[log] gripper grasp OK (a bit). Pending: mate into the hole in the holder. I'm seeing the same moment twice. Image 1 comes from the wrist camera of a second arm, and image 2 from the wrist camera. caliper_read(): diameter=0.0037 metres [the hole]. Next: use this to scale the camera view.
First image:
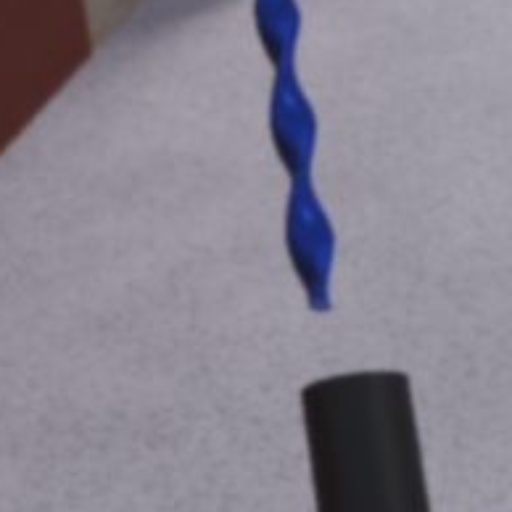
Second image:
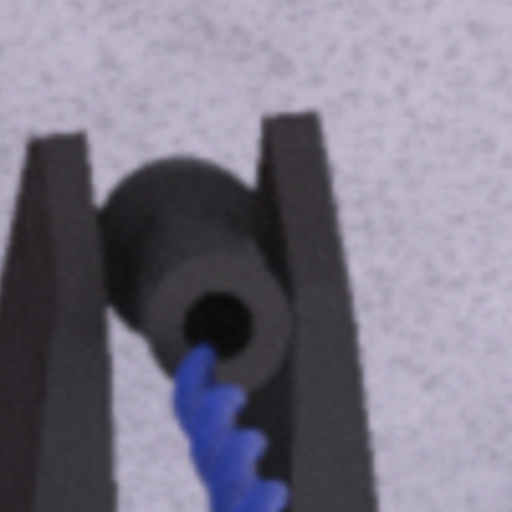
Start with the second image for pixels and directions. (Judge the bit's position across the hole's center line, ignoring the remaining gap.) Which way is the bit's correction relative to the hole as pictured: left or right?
Right

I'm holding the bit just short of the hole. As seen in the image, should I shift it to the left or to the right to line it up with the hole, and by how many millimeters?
To the right, 1.5 mm

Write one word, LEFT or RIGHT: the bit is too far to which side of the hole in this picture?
LEFT

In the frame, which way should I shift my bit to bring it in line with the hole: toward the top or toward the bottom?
top

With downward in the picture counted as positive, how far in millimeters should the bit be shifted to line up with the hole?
-1.5 mm
